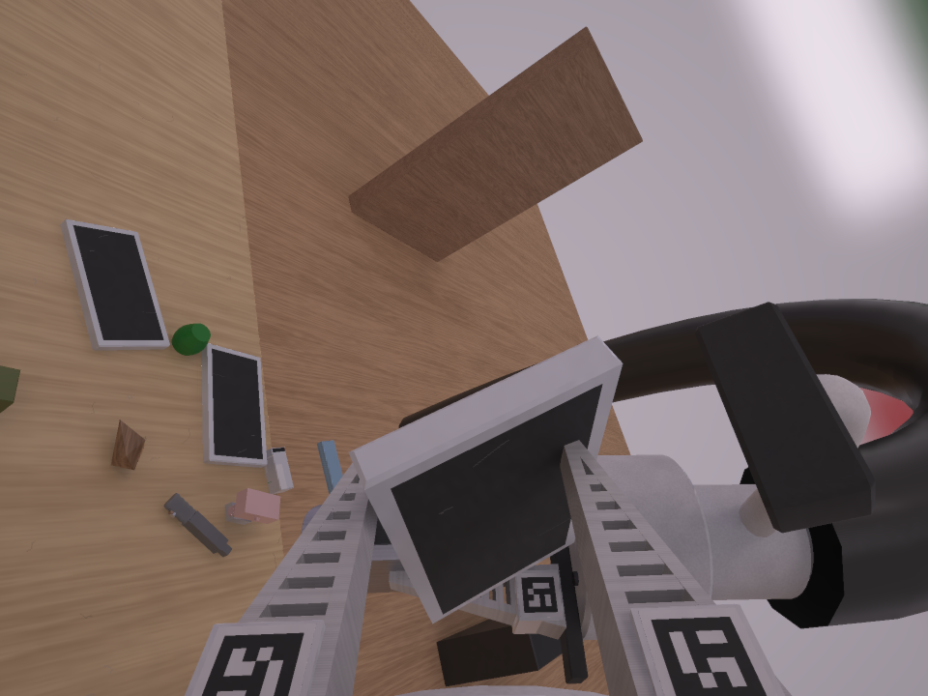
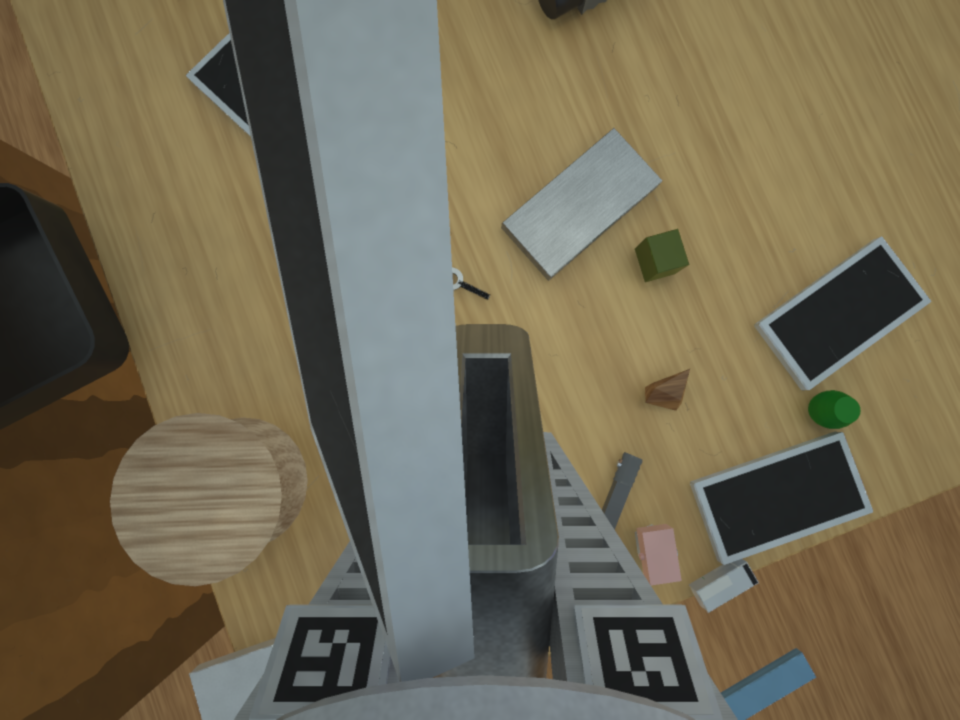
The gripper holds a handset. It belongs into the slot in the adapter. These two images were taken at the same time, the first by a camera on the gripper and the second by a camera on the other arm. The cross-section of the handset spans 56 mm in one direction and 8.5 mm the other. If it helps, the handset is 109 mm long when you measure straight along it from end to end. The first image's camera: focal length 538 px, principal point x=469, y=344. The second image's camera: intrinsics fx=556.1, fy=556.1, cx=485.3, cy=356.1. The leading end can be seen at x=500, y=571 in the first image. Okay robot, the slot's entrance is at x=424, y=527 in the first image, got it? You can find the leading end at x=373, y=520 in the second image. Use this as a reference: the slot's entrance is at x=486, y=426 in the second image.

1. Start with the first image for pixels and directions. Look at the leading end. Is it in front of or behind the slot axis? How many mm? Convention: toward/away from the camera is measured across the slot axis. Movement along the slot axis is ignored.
In front, 19.3 mm
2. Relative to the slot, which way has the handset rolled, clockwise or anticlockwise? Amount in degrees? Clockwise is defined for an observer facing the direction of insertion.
Anticlockwise, 26°
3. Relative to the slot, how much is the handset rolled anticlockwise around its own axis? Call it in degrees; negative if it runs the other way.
26
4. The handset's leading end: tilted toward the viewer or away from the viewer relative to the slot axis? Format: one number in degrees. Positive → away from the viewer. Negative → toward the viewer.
1
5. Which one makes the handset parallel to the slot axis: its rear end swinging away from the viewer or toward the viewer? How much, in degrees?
Away, 1°
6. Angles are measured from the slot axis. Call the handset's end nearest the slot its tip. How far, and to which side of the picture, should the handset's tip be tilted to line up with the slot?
2° to the left
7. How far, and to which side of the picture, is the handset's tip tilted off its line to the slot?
2° to the right
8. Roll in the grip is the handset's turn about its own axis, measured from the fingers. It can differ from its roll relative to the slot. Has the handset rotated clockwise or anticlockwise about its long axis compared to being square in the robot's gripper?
Anticlockwise
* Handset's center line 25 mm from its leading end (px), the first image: x=498, y=547
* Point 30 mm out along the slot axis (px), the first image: x=417, y=492
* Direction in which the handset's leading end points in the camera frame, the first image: [0.06, 0.63, 0.78]
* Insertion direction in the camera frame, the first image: [0.02, 0.65, 0.76]
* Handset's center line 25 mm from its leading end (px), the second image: x=350, y=377
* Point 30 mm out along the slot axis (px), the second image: x=487, y=284
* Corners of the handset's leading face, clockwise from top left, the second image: x=318, y=435, x=352, y=425, x=463, y=660, x=409, y=685
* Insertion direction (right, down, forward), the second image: [0.00, 0.87, 0.49]
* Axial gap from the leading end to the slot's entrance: 2.3 mm
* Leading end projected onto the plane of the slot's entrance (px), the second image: x=374, y=531
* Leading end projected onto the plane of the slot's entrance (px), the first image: x=499, y=573
